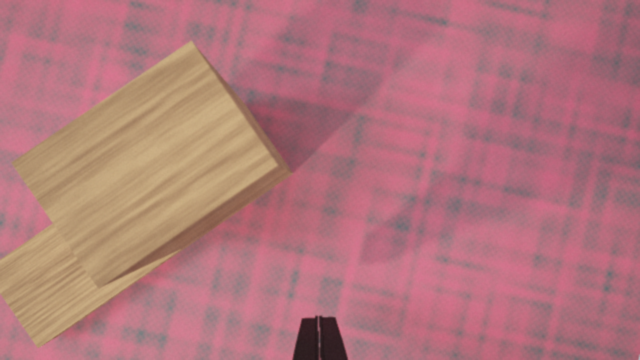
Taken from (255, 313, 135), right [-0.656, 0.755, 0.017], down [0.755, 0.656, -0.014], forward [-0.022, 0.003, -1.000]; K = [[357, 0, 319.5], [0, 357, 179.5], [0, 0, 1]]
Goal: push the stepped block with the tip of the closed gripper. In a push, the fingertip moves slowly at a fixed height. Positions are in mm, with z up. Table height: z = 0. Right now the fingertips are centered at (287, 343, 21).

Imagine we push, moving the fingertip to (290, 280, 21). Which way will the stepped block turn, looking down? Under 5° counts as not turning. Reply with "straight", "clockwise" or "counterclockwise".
clockwise

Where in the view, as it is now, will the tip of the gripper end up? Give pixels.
(161, 201)

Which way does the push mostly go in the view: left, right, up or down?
left

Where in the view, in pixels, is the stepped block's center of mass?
(171, 187)

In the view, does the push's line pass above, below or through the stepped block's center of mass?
Below it

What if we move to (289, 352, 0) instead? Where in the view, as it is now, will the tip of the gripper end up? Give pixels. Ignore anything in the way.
(333, 321)
